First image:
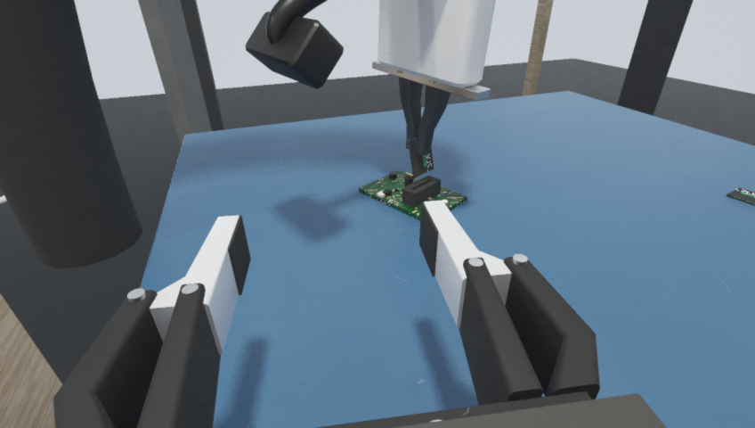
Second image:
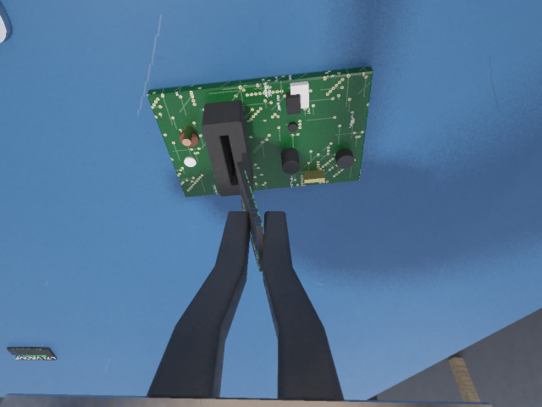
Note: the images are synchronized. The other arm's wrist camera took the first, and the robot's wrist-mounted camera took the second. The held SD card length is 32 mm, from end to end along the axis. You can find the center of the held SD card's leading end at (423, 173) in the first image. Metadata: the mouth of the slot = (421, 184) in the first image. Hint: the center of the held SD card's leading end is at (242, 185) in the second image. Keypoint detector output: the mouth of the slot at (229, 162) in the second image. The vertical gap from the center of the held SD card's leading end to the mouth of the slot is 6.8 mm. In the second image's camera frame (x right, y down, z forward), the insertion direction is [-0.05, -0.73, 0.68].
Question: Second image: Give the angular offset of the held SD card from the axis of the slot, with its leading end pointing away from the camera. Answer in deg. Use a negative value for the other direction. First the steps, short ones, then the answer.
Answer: Leading end at (242, 185)
30 mm back along its center line: (259, 245)
If it were straight, that would be at (241, 249)
The difference has a component of 2.7 px closer to the camera
At about 1.81 px/mm, that's 2.7 / 1.81 = 1.5 mm
Its back end leans asin(1.5 / 30) = 3° that way, so its leading end points farther from the camera
=> +3
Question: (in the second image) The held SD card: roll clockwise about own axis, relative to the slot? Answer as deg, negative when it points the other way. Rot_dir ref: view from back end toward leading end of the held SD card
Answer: +4
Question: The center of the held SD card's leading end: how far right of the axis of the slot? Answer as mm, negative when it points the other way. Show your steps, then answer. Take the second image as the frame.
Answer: Leading end at (242, 185), slot at (229, 162)
Gap along the axis ≈ 6.8 mm
Pushed straight in, it lands at (242, 173)
Its miss has a component of 12.6 px right
Scale that way ≈ 2.57 px/mm
Offset = 12.6 / 2.57 = 4.9 mm
=> +4.9
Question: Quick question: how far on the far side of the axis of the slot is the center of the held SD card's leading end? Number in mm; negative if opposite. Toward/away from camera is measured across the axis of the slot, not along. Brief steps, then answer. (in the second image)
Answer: The second image: leading end at (242, 185), slot at (229, 162)
The first image: leading end at (423, 173), slot at (421, 184)
Let g be the gap along the axis, d the offset away from the second image's camera, and s the offset to the right in the second image
s ≈ 4.9 mm
In the second image it looks 8.6 mm out along the axis: 0.65 g + 0.76 d - 0.02 s = 8.6
In the first image it looks 1.1 mm across the axis (right is positive): 0.75 d - 0.66 s = 1.1
Solving: g = 6.6 mm, d = 5.8 mm
=> +5.8
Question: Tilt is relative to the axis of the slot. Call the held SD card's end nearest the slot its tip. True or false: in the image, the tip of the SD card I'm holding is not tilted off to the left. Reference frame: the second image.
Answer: False
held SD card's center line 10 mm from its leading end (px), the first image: (422, 162)
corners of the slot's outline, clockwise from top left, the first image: (410, 188), (429, 179), (432, 180), (413, 189)
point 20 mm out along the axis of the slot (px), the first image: (422, 162)
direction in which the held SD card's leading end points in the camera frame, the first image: [0.17, 0.91, 0.38]
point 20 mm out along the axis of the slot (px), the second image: (228, 200)
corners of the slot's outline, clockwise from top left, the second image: (219, 136), (228, 135), (238, 185), (231, 186)
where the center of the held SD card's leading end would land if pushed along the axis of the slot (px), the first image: (423, 180)
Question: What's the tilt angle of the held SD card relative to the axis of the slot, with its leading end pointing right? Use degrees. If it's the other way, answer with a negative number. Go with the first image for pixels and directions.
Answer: +10
